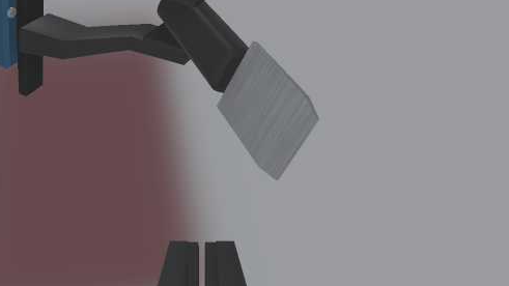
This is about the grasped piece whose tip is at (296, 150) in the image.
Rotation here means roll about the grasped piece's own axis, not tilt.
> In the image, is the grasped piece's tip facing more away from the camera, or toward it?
Toward
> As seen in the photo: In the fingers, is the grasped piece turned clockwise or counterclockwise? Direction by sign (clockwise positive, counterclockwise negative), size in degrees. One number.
16.9
